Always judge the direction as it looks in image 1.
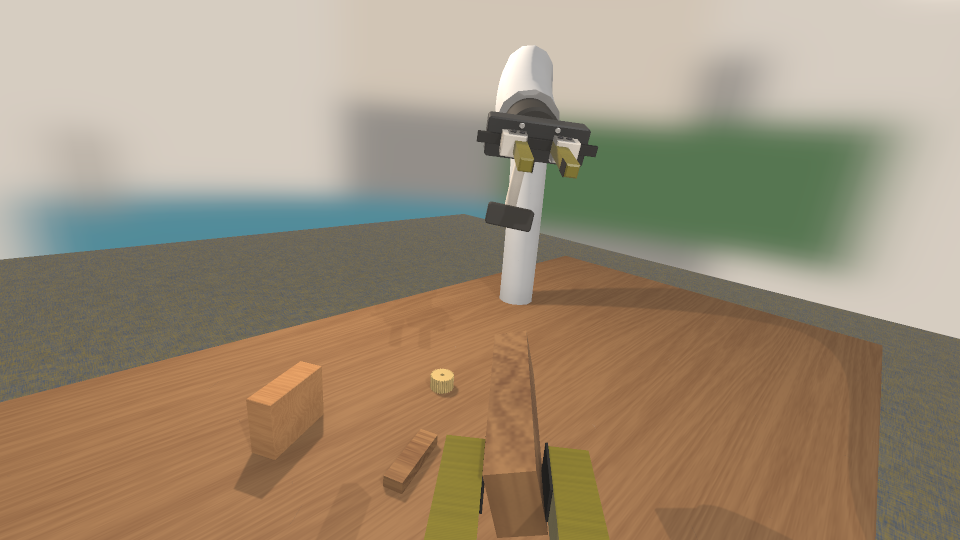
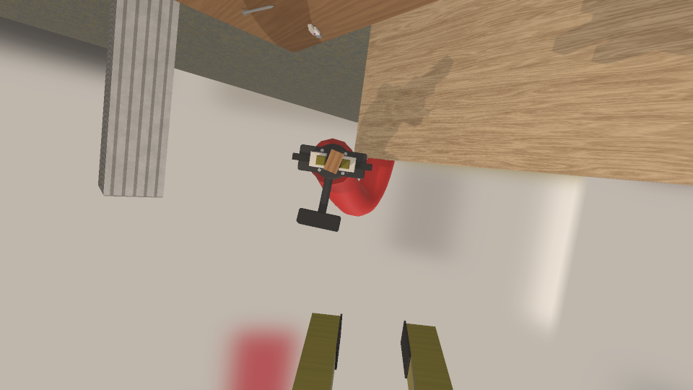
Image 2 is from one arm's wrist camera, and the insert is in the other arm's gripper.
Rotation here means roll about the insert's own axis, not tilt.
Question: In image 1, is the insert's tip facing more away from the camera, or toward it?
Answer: away
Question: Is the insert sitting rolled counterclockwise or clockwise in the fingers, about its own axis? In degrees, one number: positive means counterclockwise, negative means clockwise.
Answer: 14
